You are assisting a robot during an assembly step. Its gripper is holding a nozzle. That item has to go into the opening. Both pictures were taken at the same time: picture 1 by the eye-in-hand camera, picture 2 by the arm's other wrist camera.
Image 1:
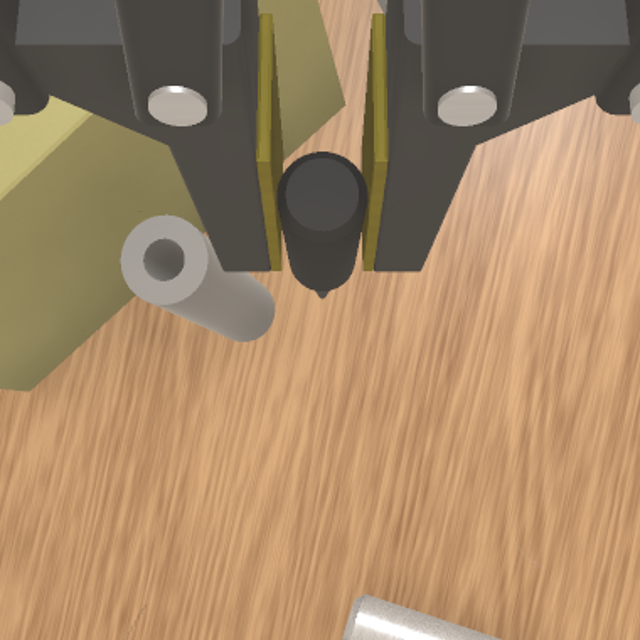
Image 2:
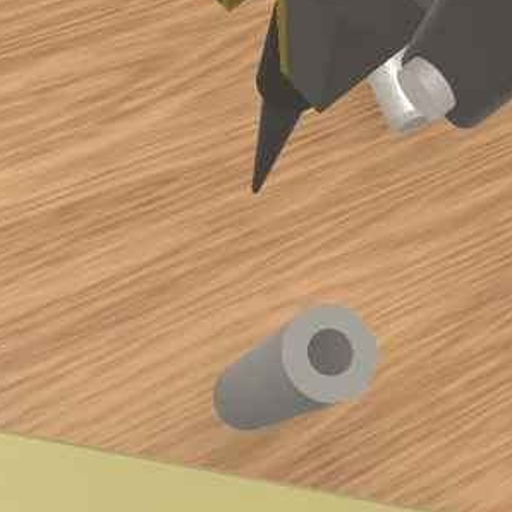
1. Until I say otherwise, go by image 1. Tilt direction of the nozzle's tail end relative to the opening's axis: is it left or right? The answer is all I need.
Right
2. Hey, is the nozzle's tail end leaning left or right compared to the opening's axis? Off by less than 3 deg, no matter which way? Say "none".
Right
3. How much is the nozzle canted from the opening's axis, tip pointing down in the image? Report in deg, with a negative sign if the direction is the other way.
-0.5
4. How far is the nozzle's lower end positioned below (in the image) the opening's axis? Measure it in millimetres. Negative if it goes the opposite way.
7.5
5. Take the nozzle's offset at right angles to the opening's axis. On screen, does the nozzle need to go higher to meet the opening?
Yes
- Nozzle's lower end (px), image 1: (322, 295)
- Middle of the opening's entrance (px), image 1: (164, 259)
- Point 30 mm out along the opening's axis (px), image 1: (106, 223)
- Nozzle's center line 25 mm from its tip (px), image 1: (322, 272)
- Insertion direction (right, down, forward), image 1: [0.13, 0.02, 0.99]
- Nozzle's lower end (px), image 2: (255, 189)
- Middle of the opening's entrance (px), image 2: (330, 352)
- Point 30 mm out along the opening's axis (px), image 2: (390, 321)
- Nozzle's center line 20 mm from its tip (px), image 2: (272, 137)
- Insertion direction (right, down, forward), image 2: [-0.26, 0.30, 0.92]
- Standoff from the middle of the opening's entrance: 0.2 mm
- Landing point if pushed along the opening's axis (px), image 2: (255, 190)
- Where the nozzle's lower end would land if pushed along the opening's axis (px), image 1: (322, 295)
